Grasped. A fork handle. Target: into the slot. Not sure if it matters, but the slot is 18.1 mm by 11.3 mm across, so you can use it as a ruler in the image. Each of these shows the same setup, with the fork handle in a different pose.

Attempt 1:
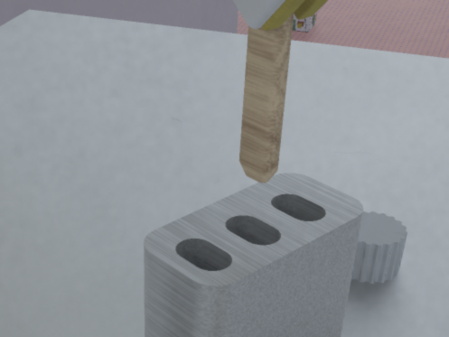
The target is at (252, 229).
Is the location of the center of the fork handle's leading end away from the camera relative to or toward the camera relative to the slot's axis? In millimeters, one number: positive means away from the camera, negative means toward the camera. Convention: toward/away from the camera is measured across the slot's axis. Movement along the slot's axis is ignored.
0.0

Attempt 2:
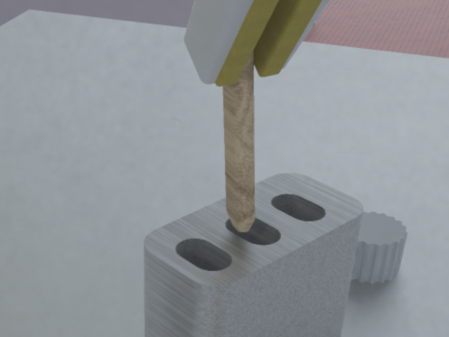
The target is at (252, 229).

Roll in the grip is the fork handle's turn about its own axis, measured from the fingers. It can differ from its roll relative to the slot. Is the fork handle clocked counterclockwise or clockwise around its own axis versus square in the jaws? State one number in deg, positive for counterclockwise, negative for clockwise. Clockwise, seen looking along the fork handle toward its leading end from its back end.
-7

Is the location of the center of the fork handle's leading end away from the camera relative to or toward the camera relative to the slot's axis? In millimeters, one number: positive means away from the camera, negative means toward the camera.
-2.1

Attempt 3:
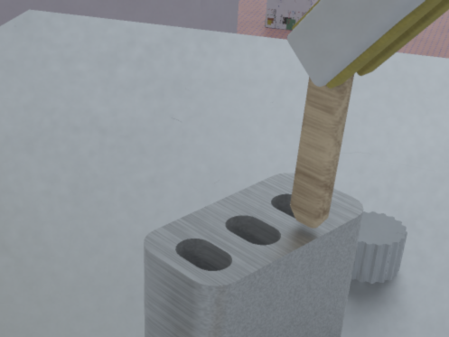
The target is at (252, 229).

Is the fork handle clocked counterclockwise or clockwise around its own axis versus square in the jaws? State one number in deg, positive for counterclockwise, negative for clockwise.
0

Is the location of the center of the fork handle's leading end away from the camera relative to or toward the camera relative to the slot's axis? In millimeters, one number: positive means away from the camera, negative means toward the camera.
4.2

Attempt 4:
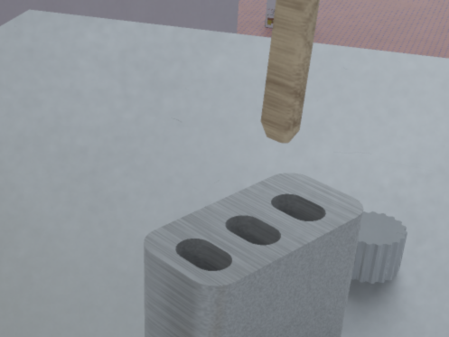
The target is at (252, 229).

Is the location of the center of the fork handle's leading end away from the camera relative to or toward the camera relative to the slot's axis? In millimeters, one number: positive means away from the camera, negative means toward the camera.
5.1

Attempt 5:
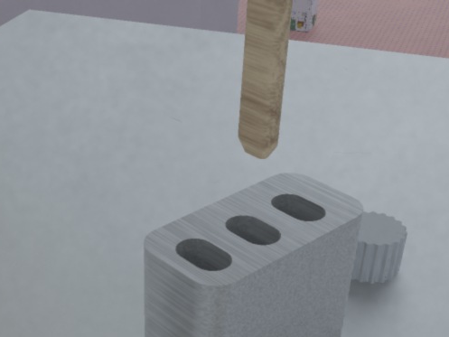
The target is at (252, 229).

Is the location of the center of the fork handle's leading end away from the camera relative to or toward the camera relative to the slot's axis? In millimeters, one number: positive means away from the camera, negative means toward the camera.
-1.9

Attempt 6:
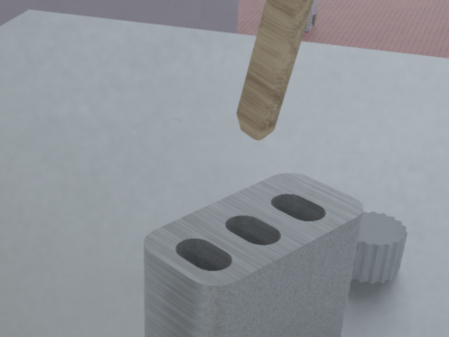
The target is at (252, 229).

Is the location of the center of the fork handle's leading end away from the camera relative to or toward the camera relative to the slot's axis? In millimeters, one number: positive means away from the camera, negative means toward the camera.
2.4

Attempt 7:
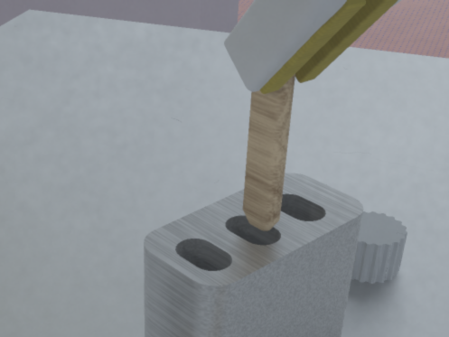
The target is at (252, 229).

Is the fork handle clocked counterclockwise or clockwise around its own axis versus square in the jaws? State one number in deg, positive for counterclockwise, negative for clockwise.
6

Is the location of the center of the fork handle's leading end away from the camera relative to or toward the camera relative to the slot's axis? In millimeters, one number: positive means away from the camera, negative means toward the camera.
1.5

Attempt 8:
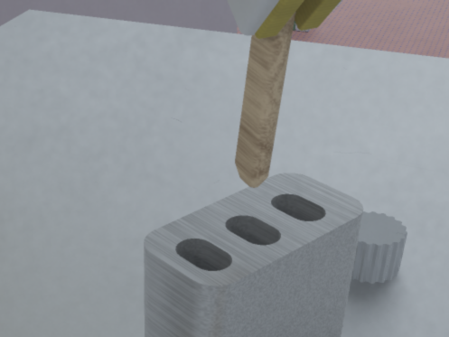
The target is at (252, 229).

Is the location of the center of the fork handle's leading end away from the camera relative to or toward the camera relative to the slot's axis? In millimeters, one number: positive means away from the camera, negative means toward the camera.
-0.8
